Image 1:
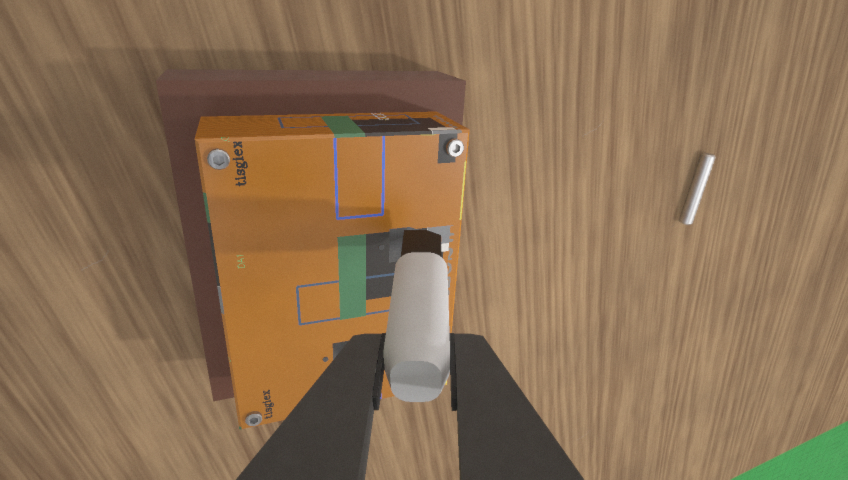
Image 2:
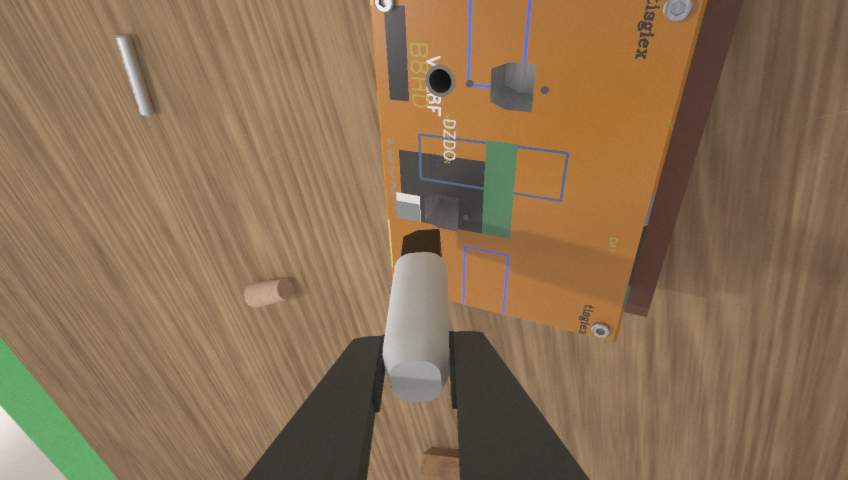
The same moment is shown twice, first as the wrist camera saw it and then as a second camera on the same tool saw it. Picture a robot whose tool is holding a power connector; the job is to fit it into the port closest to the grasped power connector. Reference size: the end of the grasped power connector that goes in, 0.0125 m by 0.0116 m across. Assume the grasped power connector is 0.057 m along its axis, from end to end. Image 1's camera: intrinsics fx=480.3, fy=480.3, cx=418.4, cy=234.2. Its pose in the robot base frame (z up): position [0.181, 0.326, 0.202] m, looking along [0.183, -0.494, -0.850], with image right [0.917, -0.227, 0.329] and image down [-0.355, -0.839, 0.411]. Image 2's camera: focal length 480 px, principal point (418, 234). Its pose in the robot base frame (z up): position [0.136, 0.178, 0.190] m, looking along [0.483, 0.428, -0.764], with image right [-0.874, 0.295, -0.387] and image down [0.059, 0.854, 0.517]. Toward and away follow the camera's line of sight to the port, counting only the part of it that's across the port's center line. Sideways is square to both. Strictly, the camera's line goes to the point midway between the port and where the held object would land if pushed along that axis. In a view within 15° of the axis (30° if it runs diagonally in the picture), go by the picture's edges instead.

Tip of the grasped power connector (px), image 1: (422, 246)
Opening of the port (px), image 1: (405, 244)
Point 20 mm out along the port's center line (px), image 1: (425, 271)
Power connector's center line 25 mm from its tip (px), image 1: (420, 293)
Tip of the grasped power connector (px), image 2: (422, 246)
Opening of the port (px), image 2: (441, 212)
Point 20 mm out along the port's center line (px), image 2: (418, 244)
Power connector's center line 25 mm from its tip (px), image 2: (420, 293)
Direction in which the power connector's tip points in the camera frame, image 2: [0.03, -0.49, 0.87]
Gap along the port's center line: 13.6 mm
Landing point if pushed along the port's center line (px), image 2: (438, 225)
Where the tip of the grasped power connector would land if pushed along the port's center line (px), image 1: (409, 229)
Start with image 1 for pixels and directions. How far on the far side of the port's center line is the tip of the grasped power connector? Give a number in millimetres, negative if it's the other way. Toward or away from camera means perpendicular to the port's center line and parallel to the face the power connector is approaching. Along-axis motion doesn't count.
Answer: -3.8
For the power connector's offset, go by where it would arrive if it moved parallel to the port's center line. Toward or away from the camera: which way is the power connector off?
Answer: Toward the camera
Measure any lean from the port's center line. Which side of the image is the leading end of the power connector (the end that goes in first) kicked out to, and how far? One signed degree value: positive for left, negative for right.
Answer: -20°
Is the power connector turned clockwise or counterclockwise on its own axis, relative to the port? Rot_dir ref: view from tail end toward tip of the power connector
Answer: Counterclockwise
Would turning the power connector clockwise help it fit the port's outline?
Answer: Yes.
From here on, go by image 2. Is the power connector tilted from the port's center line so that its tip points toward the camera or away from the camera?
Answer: Away
